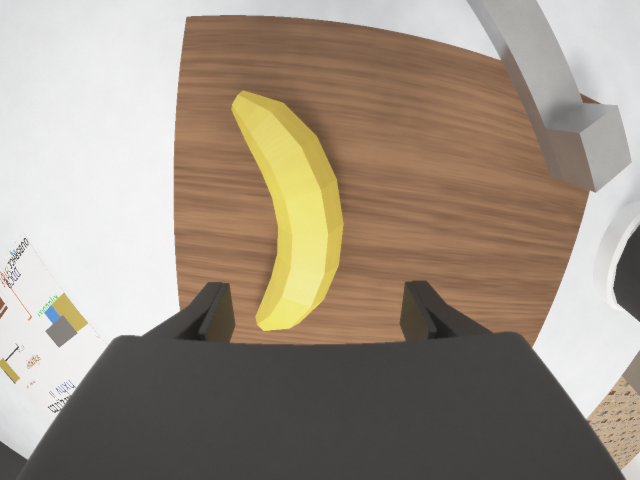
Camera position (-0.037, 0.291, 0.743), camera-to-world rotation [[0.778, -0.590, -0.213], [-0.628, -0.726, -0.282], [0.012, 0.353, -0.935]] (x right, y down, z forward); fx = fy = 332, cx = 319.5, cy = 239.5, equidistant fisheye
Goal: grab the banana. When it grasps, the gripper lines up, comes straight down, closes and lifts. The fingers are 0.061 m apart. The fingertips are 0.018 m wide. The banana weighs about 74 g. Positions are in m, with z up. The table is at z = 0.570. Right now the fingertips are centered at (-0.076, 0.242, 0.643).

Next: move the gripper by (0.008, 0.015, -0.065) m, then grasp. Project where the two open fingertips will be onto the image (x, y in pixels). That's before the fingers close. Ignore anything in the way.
(252, 210) and (369, 209)

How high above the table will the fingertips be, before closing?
0.008 m

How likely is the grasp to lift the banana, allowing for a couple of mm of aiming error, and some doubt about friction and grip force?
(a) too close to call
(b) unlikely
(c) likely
c

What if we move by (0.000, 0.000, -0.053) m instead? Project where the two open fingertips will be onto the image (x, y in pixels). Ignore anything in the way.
(256, 248) and (377, 247)

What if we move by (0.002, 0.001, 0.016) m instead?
(226, 325) and (418, 322)

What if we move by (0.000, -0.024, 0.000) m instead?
(277, 346) and (432, 341)

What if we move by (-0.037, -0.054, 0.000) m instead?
(264, 420) and (394, 417)
